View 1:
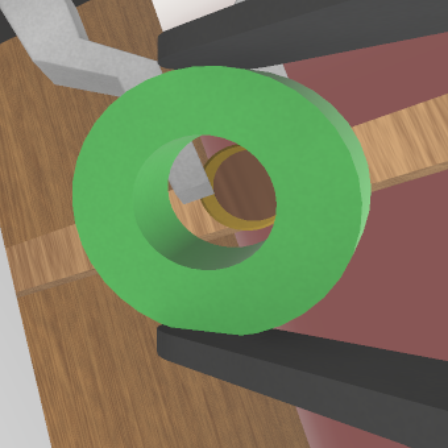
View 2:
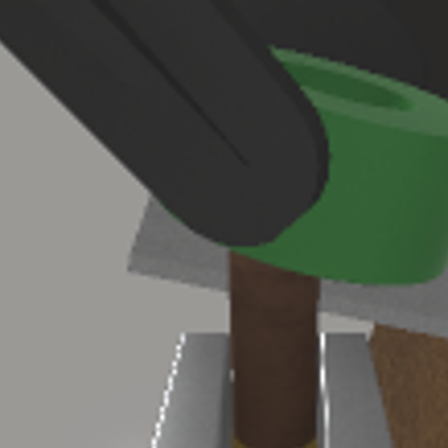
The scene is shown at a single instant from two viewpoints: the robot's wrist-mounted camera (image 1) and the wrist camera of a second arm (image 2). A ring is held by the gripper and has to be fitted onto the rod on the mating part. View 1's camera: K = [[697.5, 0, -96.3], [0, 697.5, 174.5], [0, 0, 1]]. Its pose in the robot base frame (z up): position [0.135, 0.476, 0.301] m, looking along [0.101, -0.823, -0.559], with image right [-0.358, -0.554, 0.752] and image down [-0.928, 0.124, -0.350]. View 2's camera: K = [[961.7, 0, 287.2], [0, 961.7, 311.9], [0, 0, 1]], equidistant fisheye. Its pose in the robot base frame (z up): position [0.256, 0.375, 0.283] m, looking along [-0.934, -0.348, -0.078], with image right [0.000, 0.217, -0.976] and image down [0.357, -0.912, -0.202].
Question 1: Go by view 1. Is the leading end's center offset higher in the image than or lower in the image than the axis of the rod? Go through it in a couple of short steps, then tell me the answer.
Leading end at [228, 188], rod at [252, 185]
Gap along the axis ≈ 5.5 mm
Pushed straight on, it lands at [228, 188]
Its miss has a component of 3.5 px down in the image
Scale that way ≈ 5.35 px/mm
Offset = 3.5 / 5.35 = 0.7 mm
Answer: lower

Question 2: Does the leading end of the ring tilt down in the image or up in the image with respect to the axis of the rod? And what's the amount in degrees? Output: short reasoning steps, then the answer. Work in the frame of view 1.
Leading end at [228, 188]
20 mm back along its center line: [200, 202]
If it were straight, that would be at [231, 187]
The difference has a component of 15.5 px down in the image
At about 6.4 px/mm, that's 15.5 / 6.4 = 2.4 mm
Its rear end leans asin(2.4 / 20) = 7° that way, so its leading end points up in the image
Answer: up, 7°

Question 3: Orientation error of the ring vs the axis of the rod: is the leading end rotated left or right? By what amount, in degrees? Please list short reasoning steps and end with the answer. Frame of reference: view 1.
Leading end at [228, 188]
20 mm back along its center line: [200, 202]
If it were straight, that would be at [231, 187]
The difference has a component of 31.4 px left
At about 7.0 px/mm, that's 31.4 / 7.0 = 4.5 mm
Its rear end leans asin(4.5 / 20) = 13° that way, so its leading end points right
Answer: right, 13°

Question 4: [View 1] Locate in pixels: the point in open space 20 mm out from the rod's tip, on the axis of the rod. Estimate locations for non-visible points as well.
[258, 183]

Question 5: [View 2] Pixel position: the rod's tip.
[274, 254]

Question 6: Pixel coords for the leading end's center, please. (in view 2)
[302, 220]

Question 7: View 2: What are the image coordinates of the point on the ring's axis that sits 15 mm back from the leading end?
[330, 120]

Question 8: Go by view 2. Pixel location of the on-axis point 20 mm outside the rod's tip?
[273, 119]

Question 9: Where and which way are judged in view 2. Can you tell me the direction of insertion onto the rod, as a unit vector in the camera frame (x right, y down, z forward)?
[0.00, 0.90, 0.43]

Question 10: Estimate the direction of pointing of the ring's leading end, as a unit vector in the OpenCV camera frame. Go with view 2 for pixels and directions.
[-0.25, 0.89, 0.38]

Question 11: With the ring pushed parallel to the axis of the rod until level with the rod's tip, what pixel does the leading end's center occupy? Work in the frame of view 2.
[302, 256]

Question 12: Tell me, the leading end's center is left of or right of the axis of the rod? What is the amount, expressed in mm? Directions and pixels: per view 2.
right, 4.0 mm

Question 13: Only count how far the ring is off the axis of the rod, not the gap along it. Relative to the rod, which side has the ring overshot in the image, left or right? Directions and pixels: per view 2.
Right
